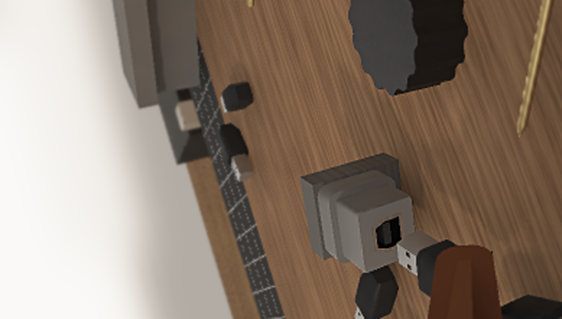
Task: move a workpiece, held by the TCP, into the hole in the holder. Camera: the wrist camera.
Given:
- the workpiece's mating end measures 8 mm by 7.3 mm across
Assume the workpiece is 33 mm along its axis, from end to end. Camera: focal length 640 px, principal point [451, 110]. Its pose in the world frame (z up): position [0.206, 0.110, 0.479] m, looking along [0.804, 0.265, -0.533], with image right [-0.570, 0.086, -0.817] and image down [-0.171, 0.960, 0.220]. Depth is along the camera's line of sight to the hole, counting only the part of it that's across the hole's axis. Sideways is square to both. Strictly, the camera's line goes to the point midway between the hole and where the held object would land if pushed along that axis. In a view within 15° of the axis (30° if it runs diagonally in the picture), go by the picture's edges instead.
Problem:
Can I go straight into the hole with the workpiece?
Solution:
Yes. It's lined up and straight, so guide it straight in.

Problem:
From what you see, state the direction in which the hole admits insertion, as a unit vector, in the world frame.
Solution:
[1.00, 0.00, 0.00]

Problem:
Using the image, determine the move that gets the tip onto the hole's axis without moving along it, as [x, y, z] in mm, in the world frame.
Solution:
[0.0, 0.0, 0.0]
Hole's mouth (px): [388, 234]
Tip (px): [409, 248]
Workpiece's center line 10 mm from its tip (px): [430, 262]
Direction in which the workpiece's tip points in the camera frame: [-0.57, -0.17, 0.80]
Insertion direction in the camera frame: [-0.57, -0.17, 0.80]
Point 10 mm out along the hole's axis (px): [407, 246]
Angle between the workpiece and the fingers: 36°
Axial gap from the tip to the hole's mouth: 11 mm
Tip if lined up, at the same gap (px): [409, 248]
